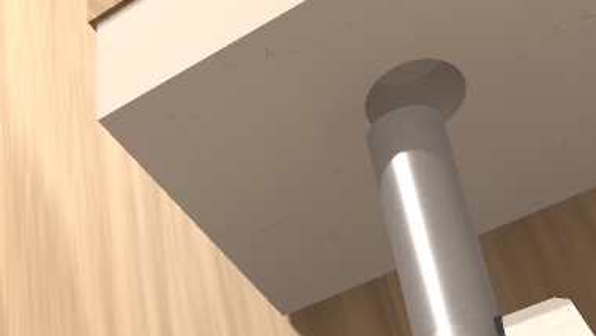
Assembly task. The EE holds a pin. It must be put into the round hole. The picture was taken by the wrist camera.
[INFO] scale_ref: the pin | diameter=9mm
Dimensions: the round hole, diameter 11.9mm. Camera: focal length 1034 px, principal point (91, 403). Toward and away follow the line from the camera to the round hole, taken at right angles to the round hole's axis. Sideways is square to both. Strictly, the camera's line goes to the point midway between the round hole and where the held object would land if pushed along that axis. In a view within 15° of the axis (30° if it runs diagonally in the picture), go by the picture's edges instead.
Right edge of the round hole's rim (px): (465, 82)
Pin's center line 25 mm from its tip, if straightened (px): (443, 289)
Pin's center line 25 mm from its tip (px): (450, 304)
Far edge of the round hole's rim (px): (423, 133)
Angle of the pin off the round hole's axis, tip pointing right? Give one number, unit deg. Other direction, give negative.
-1
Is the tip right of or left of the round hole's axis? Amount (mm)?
Left, 2 mm
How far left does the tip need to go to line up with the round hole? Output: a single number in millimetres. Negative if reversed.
-2
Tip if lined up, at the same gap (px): (421, 123)
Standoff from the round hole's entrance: 4 mm
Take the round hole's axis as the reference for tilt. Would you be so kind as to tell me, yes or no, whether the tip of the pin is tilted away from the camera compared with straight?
No
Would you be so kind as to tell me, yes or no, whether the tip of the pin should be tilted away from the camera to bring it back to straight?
Yes
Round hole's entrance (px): (415, 99)
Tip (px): (403, 127)
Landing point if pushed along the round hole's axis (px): (397, 103)
